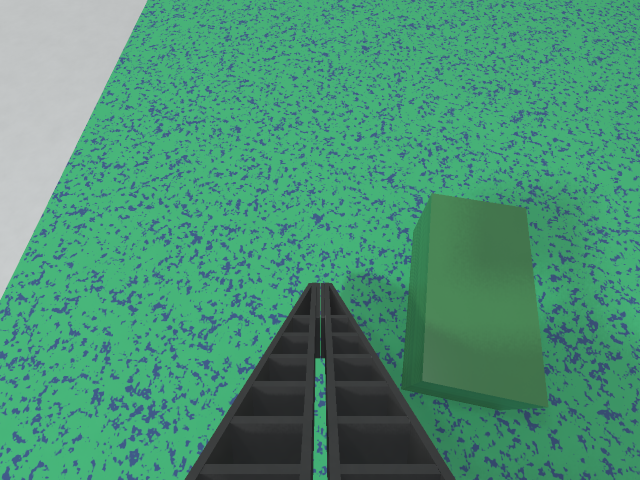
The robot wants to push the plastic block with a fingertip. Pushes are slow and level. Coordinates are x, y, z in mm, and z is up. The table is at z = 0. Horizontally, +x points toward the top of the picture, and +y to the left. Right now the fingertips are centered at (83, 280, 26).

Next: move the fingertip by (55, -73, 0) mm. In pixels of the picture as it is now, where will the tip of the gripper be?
(465, 195)

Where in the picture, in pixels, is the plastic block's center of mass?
(464, 297)

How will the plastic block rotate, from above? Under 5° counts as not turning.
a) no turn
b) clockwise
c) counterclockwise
b

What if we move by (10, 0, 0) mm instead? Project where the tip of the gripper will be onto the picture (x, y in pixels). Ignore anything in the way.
(320, 279)

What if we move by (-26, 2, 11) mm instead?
(315, 360)

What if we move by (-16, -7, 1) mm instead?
(339, 338)
